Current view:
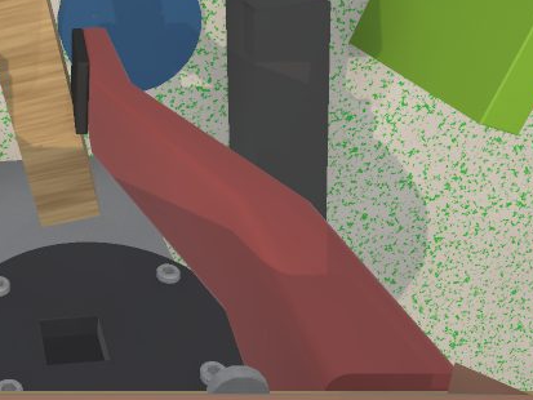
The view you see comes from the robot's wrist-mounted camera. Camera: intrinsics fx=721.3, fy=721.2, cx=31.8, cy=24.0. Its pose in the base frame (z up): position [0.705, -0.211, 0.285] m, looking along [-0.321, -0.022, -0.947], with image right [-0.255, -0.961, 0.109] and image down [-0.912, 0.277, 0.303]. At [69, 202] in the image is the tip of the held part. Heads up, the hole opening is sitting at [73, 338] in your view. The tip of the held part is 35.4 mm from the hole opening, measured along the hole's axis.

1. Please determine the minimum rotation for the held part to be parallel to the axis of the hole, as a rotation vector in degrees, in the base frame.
[1, 4, -14]
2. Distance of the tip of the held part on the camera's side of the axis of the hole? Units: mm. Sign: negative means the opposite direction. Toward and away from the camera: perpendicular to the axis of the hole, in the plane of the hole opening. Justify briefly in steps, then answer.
Tip at [69, 202], hole at [73, 338]
Gap along the axis ≈ 35.4 mm
Pushed straight in, it lands at [67, 320]
Its miss has a component of 17.9 px further from the camera
Scale that way ≈ 2.73 px/mm
Offset = 17.9 / 2.73 = 6.6 mm
Final answer: -6.6
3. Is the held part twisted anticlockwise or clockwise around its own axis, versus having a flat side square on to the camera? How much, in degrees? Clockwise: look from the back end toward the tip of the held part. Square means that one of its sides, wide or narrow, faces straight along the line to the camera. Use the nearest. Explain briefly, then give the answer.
Across its tip, its midline runs from [41, 208] to [97, 197]
Square to the camera, that would run from [41, 210] to [97, 195]
So it's rolled about 6° clockwise
Final answer: clockwise, 6°
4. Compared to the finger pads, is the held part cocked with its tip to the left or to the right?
right
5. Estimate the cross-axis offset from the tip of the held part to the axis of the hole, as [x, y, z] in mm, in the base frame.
[-0.1, -0.4, 6.7]
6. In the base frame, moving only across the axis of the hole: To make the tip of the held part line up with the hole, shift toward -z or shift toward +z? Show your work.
Move to the right ≈ 1.5 mm, along [-0.25, -0.95, 0.17]
Move further from the camera ≈ -6.6 mm, along [-0.04, -0.16, -0.99]
z: 1.5 × 0.17 + -6.6 × -0.99 = 6.8 mm
Final answer: +z
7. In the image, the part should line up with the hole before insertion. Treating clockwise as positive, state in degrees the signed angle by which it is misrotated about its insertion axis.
+6°
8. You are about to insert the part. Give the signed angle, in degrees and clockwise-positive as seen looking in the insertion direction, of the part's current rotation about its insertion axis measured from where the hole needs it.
+6°
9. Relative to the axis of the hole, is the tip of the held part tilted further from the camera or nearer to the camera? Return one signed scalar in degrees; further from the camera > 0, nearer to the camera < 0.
7
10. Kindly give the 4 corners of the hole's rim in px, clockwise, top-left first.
[39, 319], [98, 315], [110, 359], [46, 364]
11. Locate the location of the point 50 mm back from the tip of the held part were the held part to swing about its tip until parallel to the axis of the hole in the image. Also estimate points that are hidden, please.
[71, 9]
